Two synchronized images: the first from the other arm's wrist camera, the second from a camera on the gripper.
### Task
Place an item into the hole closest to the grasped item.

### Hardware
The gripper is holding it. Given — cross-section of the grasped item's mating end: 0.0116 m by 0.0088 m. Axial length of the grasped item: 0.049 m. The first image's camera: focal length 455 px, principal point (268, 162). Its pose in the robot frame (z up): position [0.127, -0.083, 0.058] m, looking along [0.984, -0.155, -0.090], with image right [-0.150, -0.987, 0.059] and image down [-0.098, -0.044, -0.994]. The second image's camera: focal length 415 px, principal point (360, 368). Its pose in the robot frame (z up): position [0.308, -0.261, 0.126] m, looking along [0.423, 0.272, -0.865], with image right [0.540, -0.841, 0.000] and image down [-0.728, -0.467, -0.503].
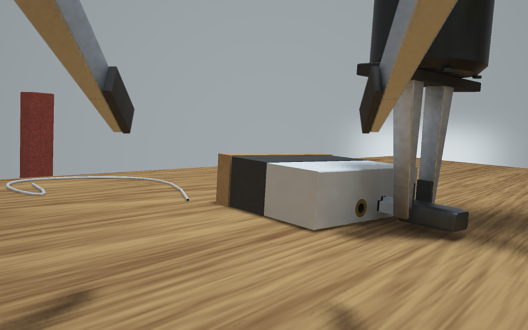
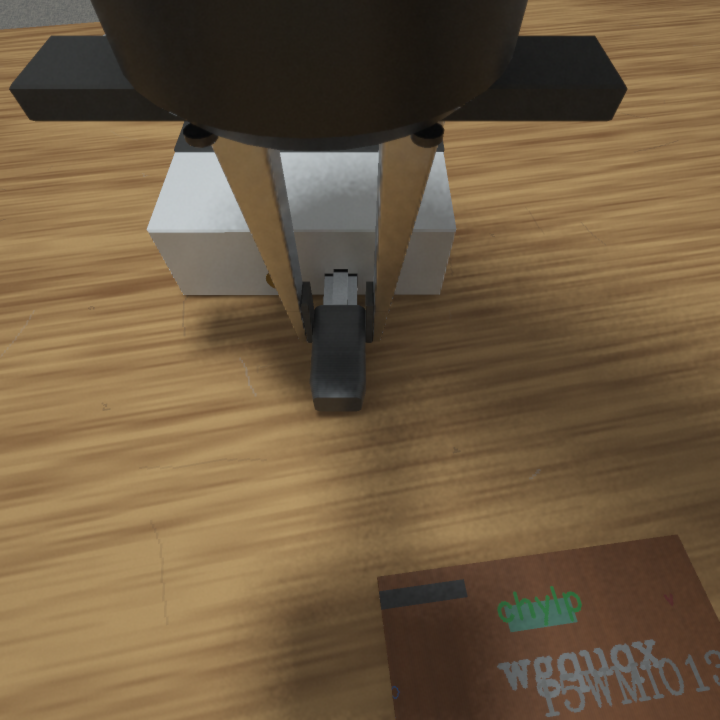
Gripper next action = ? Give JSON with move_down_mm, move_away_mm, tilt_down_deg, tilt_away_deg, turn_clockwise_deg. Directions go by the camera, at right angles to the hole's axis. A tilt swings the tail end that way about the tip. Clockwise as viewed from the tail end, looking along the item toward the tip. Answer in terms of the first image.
{"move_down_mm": 0.0, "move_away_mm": -0.1, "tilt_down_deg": 0, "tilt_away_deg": 0, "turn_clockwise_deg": 0}
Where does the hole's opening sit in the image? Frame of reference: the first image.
(382, 205)
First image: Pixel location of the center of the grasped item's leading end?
(384, 205)
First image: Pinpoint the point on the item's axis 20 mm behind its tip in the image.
(413, 211)
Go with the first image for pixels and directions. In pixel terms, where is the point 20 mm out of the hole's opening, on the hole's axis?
(411, 211)
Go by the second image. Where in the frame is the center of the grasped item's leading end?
(341, 282)
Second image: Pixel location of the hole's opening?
(341, 280)
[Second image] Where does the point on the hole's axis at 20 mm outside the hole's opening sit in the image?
(340, 324)
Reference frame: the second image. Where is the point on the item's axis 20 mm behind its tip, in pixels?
(340, 326)
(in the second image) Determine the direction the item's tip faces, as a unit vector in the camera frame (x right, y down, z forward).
[0.00, -0.86, 0.50]
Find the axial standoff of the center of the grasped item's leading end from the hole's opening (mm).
1.2 mm
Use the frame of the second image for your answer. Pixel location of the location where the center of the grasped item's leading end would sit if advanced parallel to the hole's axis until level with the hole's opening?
(341, 280)
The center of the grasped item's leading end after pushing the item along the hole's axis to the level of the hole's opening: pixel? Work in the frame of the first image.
(382, 205)
